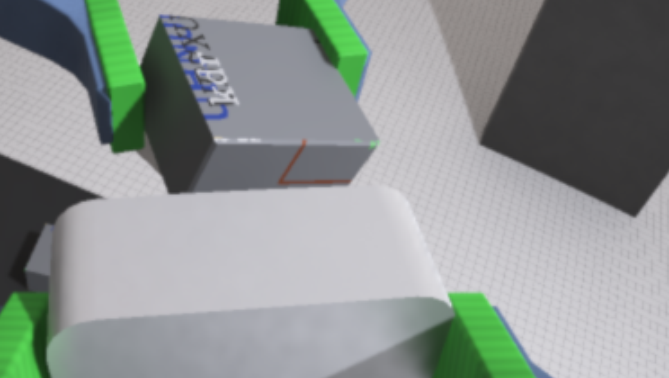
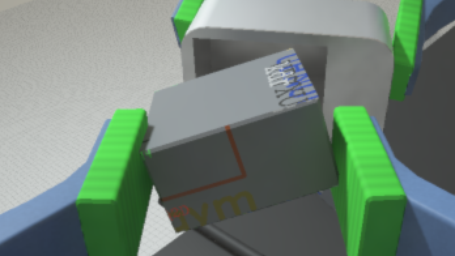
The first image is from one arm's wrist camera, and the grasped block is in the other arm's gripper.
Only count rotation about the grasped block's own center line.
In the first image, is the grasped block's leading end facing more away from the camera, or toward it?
Toward
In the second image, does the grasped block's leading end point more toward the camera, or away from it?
Away
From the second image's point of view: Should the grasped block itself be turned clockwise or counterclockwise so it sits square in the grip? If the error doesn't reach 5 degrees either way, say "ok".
Clockwise
